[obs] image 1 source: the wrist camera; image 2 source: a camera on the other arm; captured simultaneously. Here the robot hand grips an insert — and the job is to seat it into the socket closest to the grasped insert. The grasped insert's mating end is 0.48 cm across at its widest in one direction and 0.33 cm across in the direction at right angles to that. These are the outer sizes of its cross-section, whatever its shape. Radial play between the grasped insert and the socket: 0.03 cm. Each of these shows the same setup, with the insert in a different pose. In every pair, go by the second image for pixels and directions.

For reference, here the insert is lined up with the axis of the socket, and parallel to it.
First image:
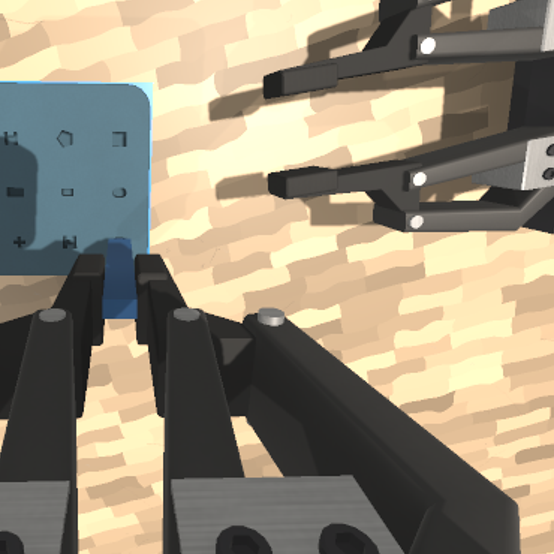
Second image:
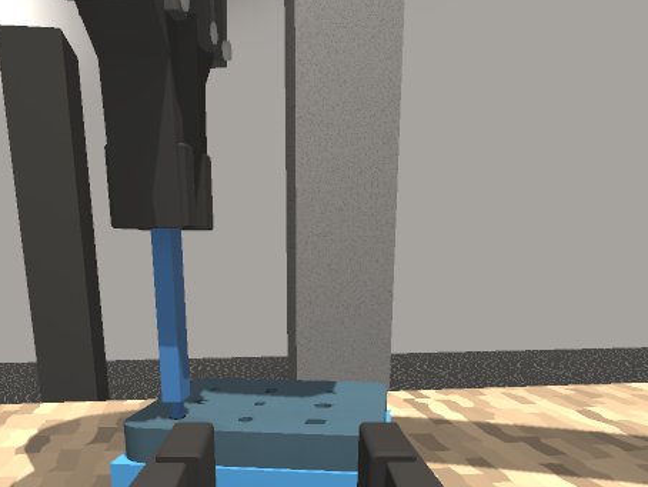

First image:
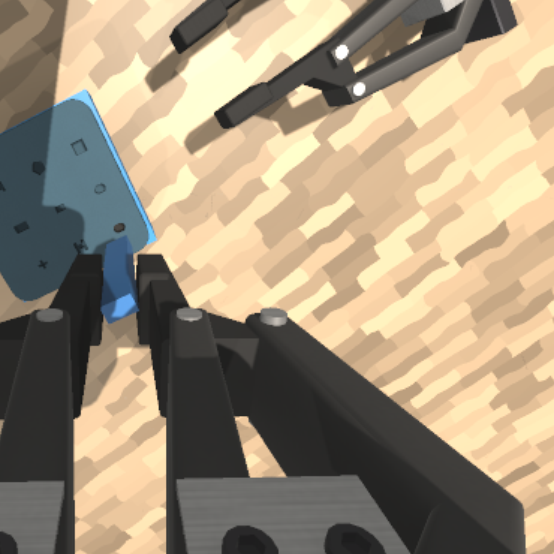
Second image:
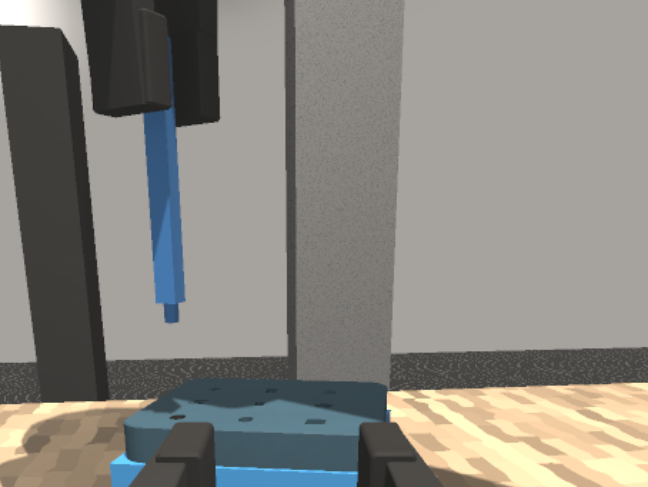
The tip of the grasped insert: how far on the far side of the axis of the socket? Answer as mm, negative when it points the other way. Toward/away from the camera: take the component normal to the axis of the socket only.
0

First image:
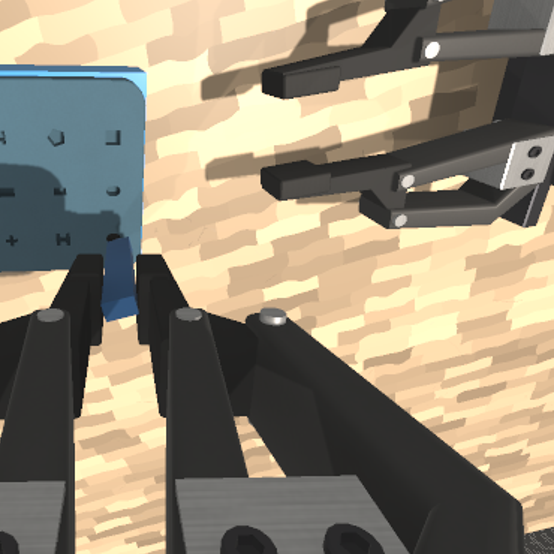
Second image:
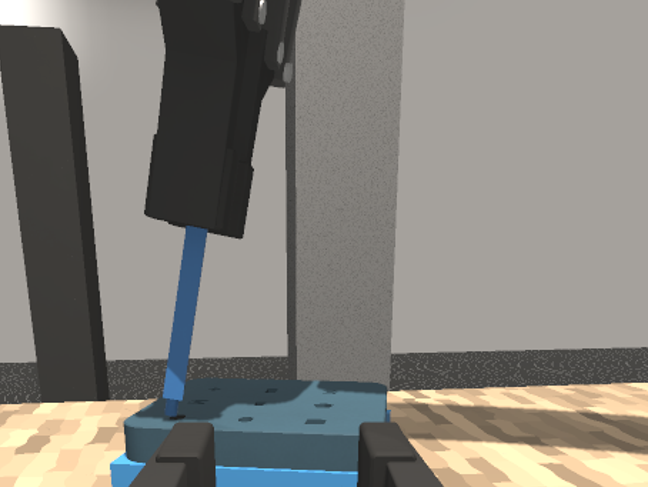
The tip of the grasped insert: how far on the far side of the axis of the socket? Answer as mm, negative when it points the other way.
-2

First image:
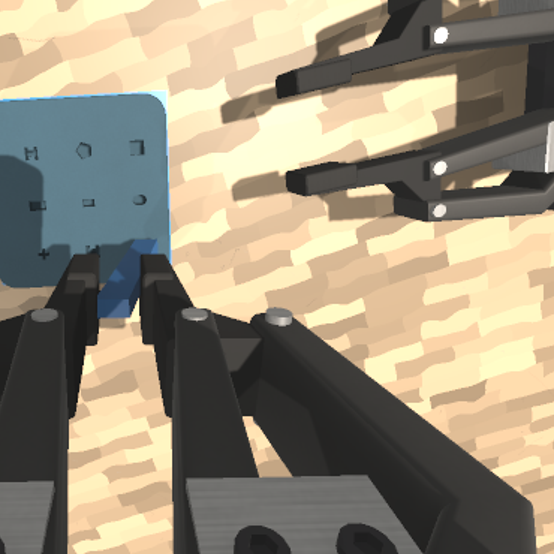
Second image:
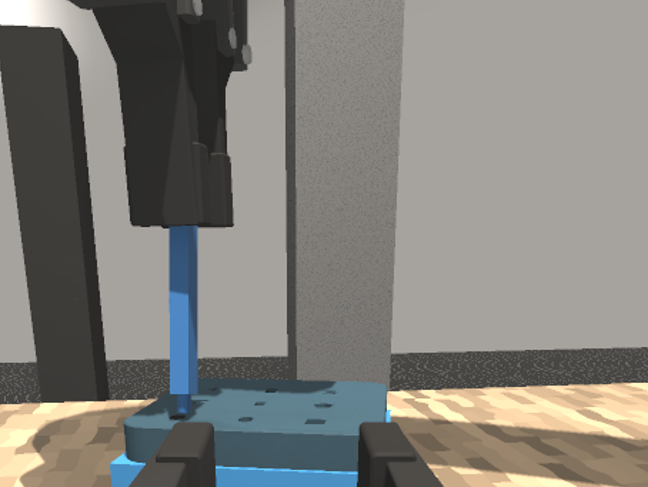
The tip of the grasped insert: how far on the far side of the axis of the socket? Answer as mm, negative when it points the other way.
-3

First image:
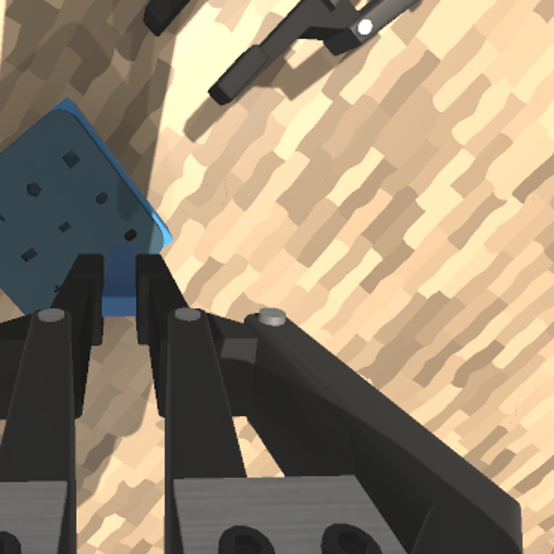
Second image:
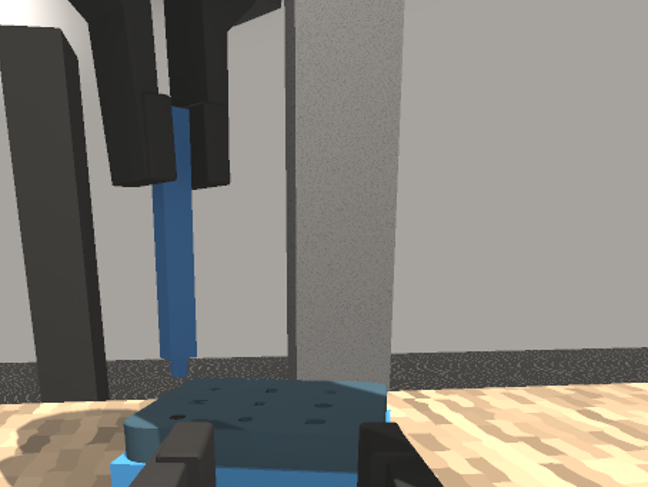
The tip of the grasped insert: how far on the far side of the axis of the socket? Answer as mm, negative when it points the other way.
+3

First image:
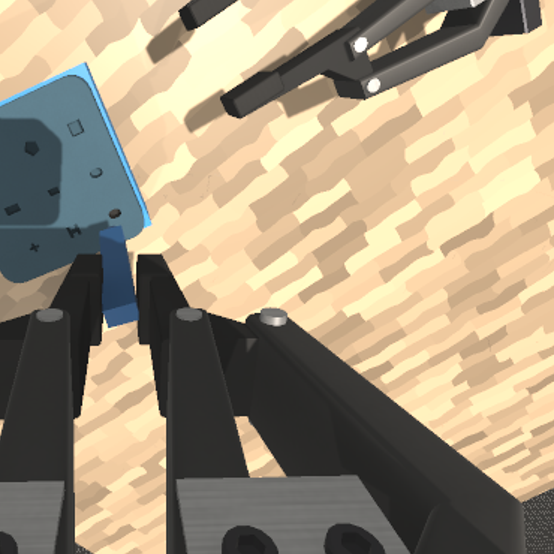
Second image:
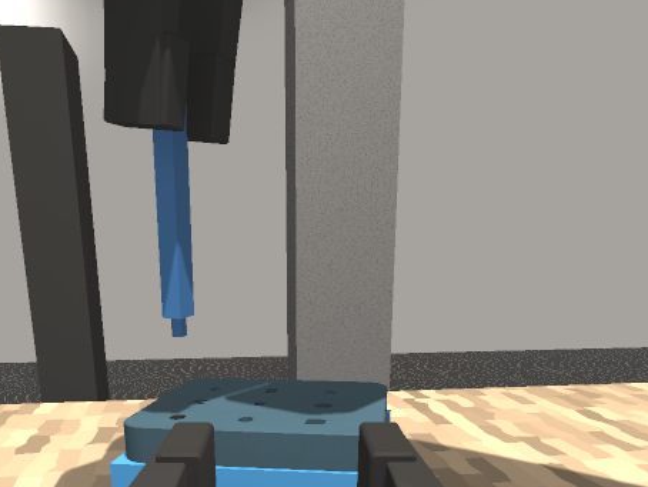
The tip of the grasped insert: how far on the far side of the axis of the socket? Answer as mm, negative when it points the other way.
+1
